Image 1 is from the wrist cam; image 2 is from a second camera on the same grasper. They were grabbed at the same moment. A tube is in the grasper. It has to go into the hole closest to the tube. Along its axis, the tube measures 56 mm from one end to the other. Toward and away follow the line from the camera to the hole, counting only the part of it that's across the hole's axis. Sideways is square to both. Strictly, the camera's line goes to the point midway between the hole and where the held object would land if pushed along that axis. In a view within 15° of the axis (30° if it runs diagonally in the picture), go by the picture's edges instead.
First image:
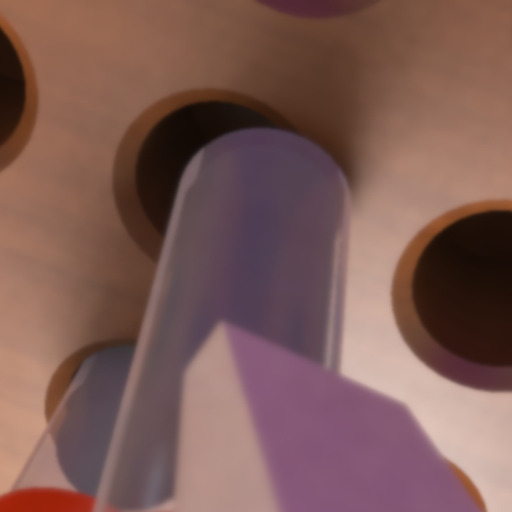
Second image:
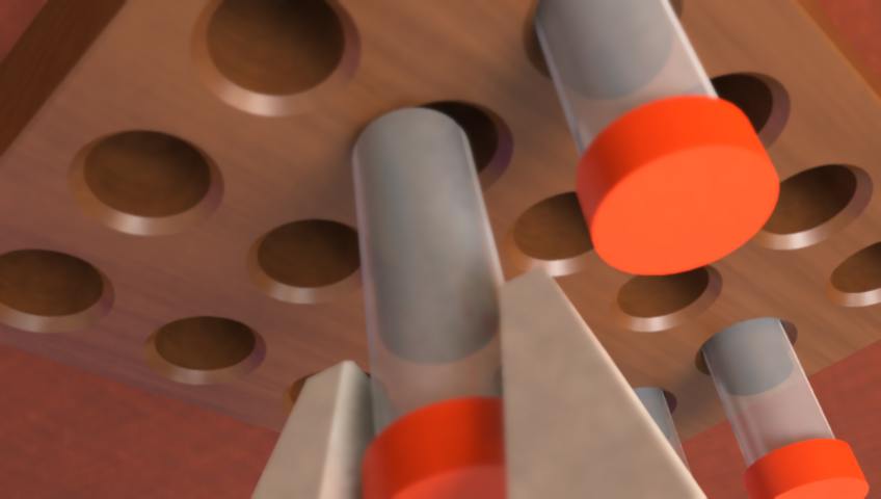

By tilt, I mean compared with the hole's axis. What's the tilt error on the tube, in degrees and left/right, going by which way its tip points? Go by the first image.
8° left
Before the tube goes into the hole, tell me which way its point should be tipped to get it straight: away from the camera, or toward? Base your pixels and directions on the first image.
Away
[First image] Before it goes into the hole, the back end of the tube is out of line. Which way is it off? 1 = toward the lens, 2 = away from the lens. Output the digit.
2
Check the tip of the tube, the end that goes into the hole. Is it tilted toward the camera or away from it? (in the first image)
Toward the camera
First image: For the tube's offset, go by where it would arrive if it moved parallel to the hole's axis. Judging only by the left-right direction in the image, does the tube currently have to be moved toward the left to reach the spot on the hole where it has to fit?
Yes
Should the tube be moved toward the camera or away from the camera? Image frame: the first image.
away from the camera
